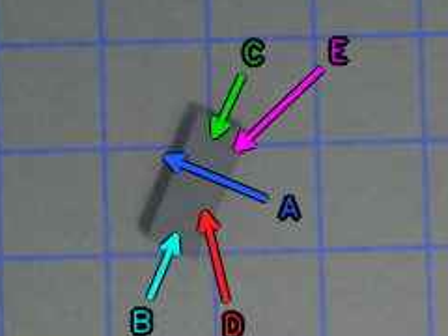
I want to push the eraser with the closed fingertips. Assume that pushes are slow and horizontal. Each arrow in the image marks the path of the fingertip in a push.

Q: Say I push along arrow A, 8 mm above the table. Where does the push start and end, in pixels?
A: From (265, 198) to (166, 157)

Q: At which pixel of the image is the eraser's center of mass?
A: (197, 186)

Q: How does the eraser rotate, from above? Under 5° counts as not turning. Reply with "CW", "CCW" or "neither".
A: CCW
